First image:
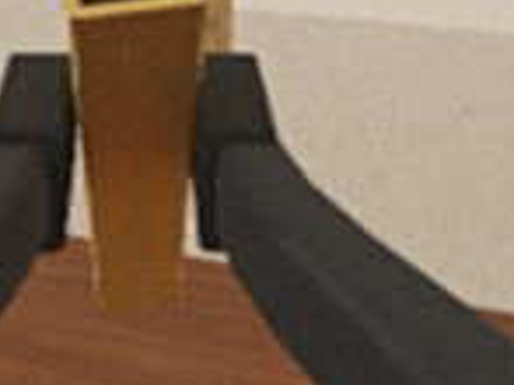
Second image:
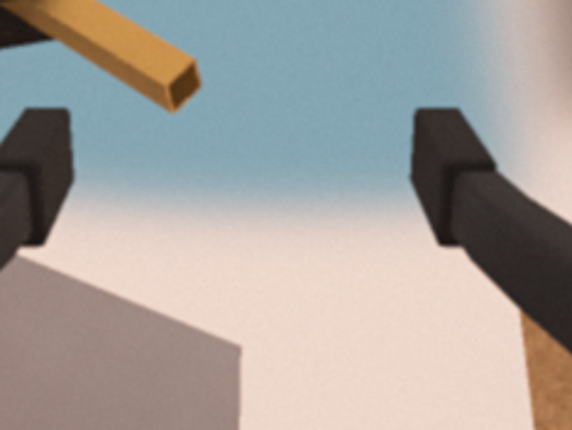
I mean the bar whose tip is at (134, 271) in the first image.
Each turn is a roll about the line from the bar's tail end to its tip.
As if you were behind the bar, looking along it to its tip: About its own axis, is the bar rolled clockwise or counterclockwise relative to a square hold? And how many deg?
8.0° counterclockwise
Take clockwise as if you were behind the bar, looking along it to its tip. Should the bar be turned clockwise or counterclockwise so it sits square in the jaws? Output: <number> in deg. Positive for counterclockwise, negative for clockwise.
-8.0
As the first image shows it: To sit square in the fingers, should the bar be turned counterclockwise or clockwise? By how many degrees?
8.0° clockwise
